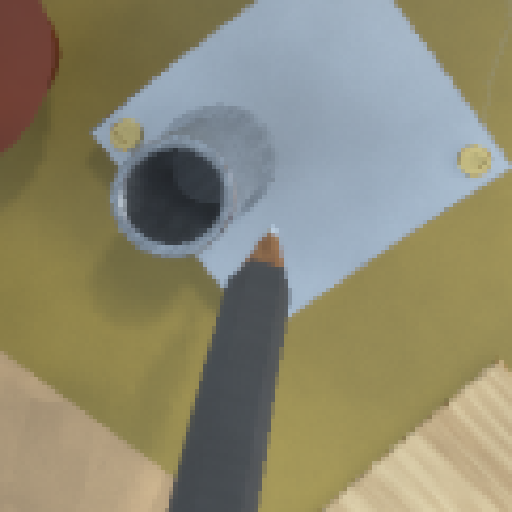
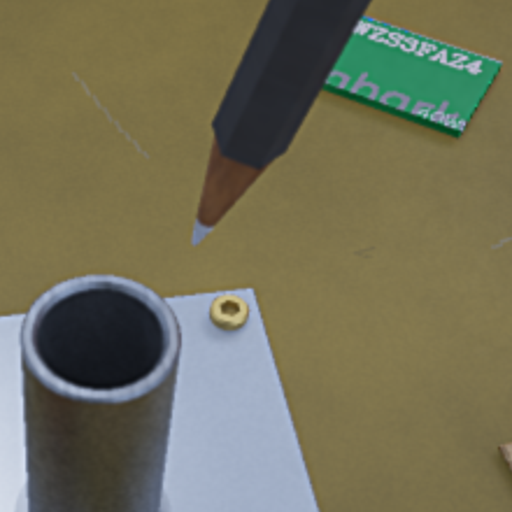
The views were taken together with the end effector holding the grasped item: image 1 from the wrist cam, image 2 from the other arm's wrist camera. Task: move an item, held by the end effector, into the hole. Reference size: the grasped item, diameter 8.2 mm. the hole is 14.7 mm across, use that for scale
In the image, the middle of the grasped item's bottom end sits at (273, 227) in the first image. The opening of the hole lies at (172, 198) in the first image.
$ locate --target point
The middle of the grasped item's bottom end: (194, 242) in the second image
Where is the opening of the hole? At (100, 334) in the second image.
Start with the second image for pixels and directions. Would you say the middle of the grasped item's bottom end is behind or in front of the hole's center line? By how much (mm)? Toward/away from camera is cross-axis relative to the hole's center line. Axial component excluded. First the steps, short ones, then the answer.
The second image: leading end at (194, 242), hole at (100, 334)
The first image: leading end at (273, 227), hole at (172, 198)
Let g be the gap along the axis, d the offset away from the second image's camera, and s the offset to the right in the second image
s ≈ 9.9 mm
In the second image it looks 11.1 mm out along the axis: 0.61 g + 0.79 d - 0.05 s = 11.1
In the first image it looks -8.0 mm out along the axis: 0.22 g - 0.94 d + 0.26 s = -8.0
Solving: g = 3.4 mm, d = 12.0 mm
=> behind, 12.0 mm
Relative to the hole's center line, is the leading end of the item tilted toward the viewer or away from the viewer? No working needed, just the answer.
away
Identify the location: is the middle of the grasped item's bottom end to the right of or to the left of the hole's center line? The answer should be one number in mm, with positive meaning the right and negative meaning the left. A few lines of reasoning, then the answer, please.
Leading end at (194, 242), hole at (100, 334)
Gap along the axis ≈ 3.4 mm
Pushed straight in, it lands at (192, 261)
Its miss has a component of 85.0 px to the right
Scale that way ≈ 8.63 px/mm
Offset = 85.0 / 8.63 = 9.8 mm
=> 9.8
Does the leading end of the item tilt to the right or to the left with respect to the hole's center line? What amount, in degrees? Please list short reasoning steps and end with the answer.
Leading end at (194, 242)
30 mm back along its center line: (285, 66)
If it were straight, that would be at (222, 34)
The difference has a component of 65.2 px to the right
At about 10.59 px/mm, that's 65.2 / 10.59 = 6.2 mm
Its rear end leans asin(6.2 / 30) = 12° that way, so its leading end points to the left
=> left, 12°
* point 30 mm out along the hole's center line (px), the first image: (128, 235)
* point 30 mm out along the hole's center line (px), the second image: (108, 141)
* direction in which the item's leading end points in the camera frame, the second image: [-0.13, 0.45, 0.88]
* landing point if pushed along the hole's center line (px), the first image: (275, 223)
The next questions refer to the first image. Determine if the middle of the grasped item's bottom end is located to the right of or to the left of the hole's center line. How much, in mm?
right, 14.7 mm
